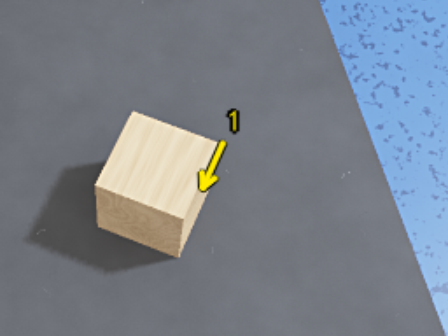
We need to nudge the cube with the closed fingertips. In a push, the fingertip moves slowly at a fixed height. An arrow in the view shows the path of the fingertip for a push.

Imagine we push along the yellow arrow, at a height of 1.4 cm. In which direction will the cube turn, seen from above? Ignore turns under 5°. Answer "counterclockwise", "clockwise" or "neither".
clockwise
